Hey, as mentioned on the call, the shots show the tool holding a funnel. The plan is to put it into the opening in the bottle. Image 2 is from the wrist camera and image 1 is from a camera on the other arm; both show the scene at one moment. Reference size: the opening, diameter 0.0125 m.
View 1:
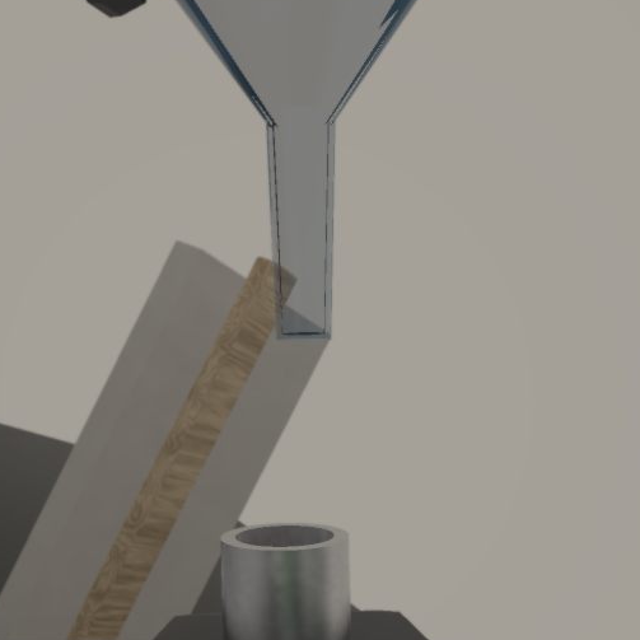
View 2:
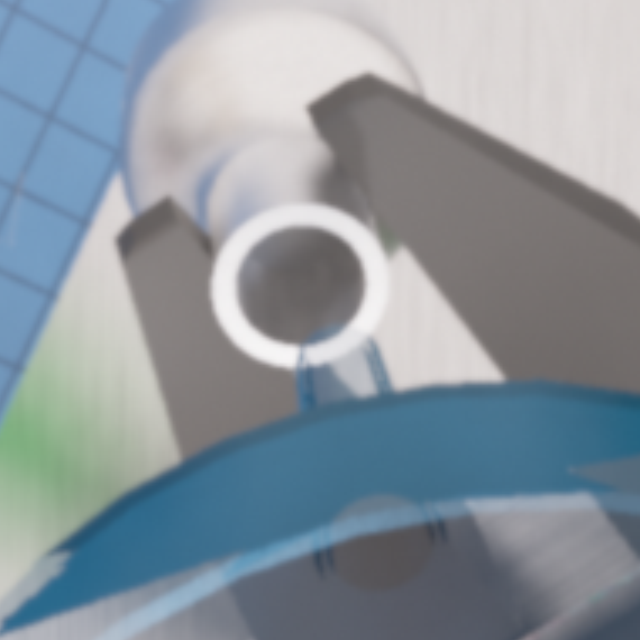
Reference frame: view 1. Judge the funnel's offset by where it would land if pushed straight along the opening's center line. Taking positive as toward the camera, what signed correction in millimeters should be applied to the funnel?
+2.1 mm
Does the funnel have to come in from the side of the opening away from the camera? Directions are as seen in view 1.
Yes
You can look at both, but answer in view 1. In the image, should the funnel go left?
Yes
